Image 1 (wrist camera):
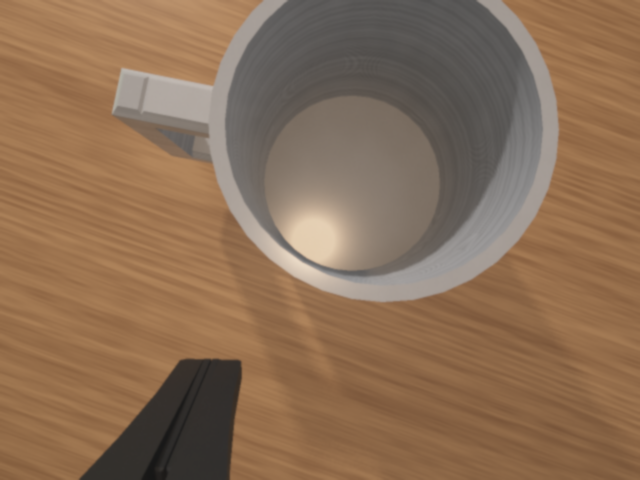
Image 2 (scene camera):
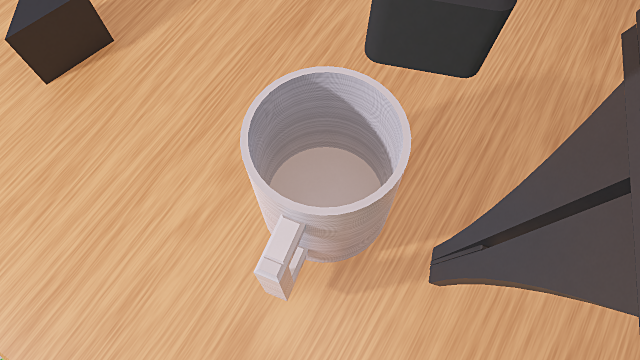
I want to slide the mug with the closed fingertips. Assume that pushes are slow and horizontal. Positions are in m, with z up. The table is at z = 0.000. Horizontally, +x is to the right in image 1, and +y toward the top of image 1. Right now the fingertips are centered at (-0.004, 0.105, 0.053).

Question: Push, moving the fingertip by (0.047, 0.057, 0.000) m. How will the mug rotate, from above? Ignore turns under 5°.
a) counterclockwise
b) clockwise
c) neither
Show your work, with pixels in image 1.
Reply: The push goes from (212, 365) to (382, 157).
In image 1, it goes mostly up.
The center of mass is at (342, 164). Projected to the push's height, it's at (347, 149).
The push's line passes right of the center of mass.
Pushing up, right of the center of mass, turns it counterclockwise.
Answer: a

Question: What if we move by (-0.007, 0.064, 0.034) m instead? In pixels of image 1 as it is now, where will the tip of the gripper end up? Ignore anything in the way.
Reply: (136, 80)

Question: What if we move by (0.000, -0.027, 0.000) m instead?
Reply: (211, 468)
